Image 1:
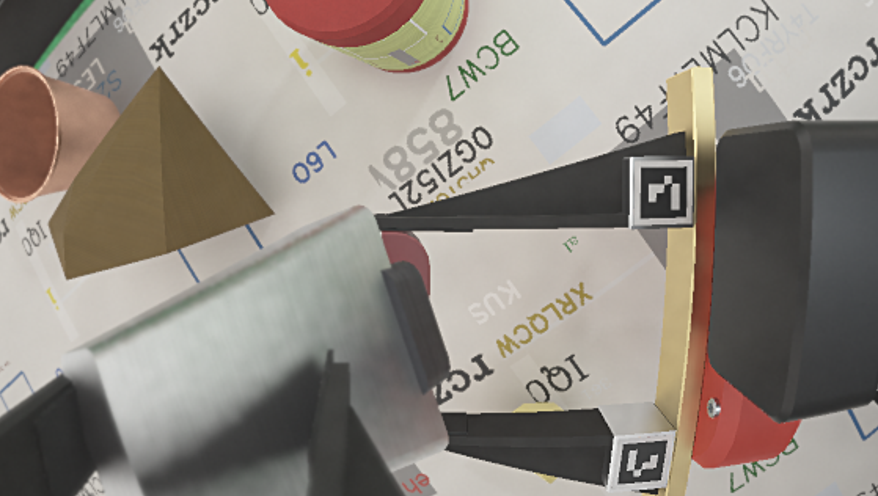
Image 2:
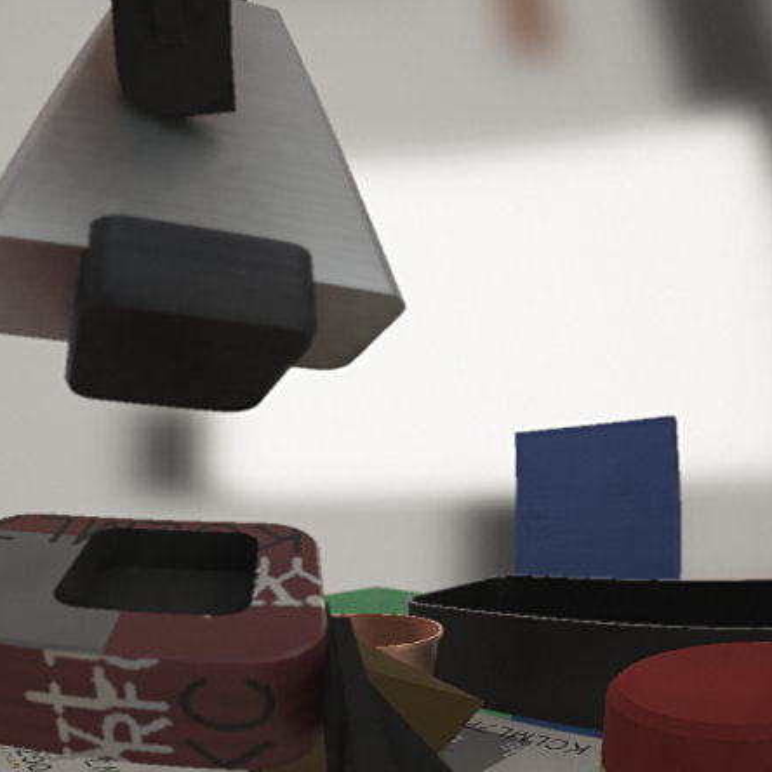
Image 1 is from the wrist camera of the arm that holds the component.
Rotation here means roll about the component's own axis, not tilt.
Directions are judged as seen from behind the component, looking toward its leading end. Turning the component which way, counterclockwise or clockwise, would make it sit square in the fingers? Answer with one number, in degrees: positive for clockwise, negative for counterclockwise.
+22.4
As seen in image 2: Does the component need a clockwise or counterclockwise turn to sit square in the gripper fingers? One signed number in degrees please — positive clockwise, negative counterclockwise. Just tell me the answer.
-22.4
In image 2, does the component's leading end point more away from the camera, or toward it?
Toward
